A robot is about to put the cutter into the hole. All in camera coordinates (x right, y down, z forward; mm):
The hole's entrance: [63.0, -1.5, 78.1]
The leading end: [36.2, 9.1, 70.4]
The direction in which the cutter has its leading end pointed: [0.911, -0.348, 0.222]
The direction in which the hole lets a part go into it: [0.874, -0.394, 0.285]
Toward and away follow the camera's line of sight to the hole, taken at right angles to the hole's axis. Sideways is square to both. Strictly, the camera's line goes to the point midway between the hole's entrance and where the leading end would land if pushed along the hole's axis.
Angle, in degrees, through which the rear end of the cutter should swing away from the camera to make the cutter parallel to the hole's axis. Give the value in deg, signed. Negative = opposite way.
-2.2
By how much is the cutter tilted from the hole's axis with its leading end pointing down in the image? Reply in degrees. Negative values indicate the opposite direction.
4.4
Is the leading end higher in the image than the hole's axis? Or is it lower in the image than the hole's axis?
higher
